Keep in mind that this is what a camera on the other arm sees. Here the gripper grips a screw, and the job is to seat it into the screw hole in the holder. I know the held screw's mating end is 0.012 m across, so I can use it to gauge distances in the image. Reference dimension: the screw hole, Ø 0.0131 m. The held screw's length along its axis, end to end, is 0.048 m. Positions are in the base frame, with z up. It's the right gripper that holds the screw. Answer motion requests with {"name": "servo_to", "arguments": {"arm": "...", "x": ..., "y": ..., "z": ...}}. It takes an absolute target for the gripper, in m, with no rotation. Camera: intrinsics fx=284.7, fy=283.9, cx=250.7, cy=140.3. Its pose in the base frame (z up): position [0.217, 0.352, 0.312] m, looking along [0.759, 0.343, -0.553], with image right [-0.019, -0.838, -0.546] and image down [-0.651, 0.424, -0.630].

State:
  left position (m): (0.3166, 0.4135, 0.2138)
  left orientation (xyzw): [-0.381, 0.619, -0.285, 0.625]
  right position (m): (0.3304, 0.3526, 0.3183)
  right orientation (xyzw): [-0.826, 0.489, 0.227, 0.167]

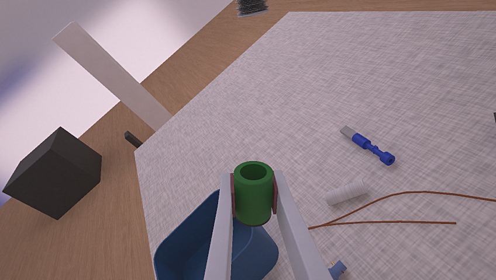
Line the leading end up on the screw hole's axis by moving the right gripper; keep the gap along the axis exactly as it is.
{"name": "servo_to", "arguments": {"arm": "right", "x": 0.3302, "y": 0.3524, "z": 0.3182}}
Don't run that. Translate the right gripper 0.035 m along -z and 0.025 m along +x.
{"name": "servo_to", "arguments": {"arm": "right", "x": 0.3554, "y": 0.3526, "z": 0.2833}}
